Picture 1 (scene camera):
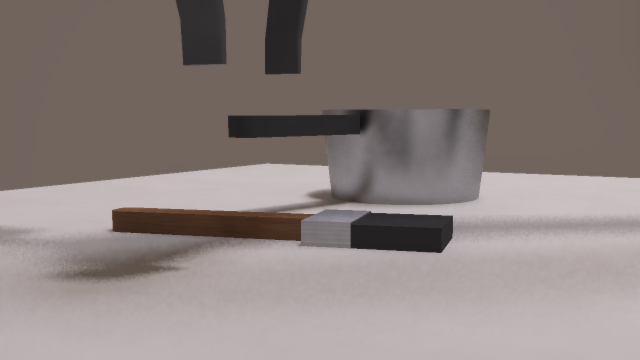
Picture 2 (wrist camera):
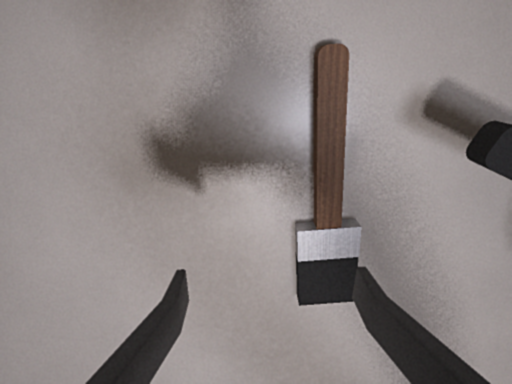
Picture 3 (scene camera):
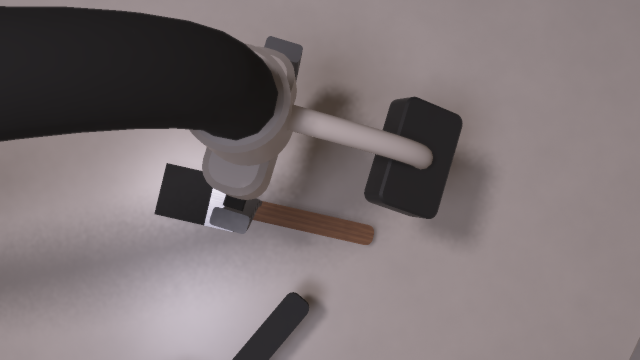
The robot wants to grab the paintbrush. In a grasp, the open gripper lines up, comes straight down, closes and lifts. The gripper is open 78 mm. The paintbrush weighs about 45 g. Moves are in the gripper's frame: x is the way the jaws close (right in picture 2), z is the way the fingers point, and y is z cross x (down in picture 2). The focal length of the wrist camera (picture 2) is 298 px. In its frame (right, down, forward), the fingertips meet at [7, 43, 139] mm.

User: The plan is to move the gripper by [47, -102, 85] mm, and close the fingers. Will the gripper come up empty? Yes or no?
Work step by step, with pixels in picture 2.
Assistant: Open fingertips: [278, 50] and [407, 50]
Their height above the table: 3 mm
Way in: clear.
The fingers overlap it by 9 mm from their tips.
Width at the pads: 17 mm
Once gripped, the pads press on it head-on.
Weight: about 45 g
Center of mass: [327, 219], 111 mm horizontally from the middle of where it's gripped
The pads can hold that.
Answer: No

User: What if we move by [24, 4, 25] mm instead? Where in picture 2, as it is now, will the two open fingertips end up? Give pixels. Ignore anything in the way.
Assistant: [241, 260] and [381, 258]

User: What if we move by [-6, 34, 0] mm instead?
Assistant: [182, 339] and [334, 336]

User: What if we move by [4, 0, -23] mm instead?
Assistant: [186, 325] and [382, 321]

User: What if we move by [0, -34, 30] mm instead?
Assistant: [192, 193] and [344, 191]
